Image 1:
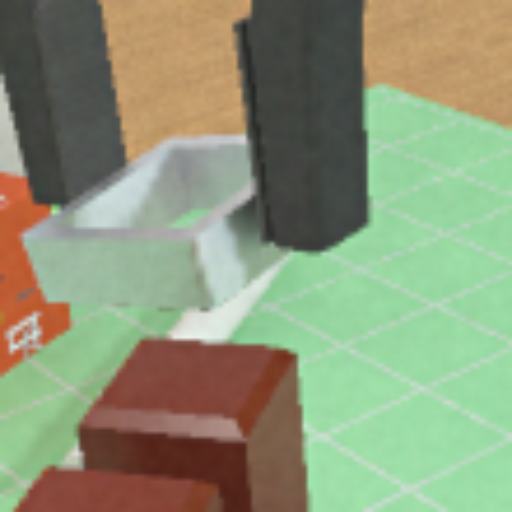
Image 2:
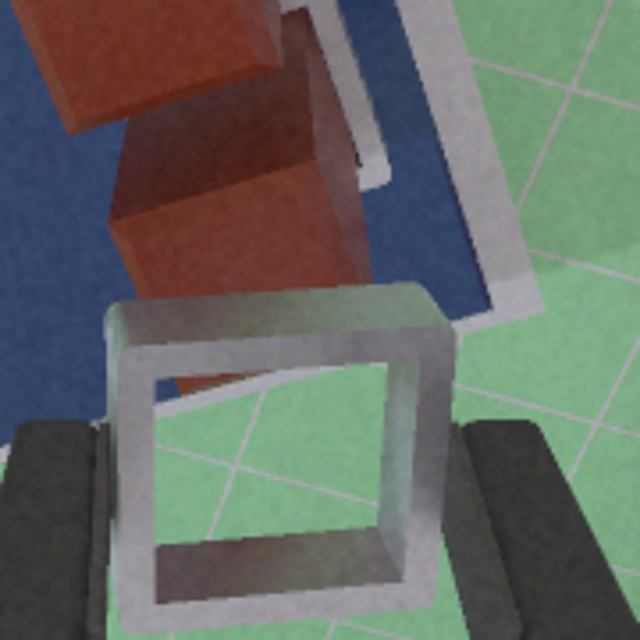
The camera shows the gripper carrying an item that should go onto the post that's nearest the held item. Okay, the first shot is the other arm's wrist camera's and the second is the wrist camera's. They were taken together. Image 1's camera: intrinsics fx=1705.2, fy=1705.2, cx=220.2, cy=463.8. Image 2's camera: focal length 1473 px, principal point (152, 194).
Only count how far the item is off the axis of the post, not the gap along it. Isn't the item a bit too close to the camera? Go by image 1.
No
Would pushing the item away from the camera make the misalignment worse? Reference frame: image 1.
Yes
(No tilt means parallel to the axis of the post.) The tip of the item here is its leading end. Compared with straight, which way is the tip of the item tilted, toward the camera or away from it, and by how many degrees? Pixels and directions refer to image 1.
Toward the camera, 5°
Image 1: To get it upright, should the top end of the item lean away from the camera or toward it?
toward
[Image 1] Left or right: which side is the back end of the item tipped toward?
Left
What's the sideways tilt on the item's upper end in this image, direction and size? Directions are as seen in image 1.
Left, 12°
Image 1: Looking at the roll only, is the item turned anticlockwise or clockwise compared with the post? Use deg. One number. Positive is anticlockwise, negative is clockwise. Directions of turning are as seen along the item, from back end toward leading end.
-21
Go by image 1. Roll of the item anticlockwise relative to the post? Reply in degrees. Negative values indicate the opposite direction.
-21
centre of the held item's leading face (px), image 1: (201, 250)
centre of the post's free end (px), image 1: (187, 375)
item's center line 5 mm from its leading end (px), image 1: (189, 217)
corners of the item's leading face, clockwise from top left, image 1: (41, 303), (189, 199), (362, 198), (214, 312)
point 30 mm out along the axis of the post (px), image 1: (162, 169)
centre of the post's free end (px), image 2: (245, 292)
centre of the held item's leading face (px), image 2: (263, 432)
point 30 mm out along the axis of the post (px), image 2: (243, 458)
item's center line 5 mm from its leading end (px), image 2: (274, 458)
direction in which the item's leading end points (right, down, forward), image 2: [-0.14, -0.37, 0.92]
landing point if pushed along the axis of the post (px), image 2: (263, 354)
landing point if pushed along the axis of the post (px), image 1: (212, 347)
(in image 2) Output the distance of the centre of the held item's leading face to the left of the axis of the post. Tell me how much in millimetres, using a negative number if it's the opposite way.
-2
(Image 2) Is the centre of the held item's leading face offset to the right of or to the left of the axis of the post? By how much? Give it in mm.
2 mm right
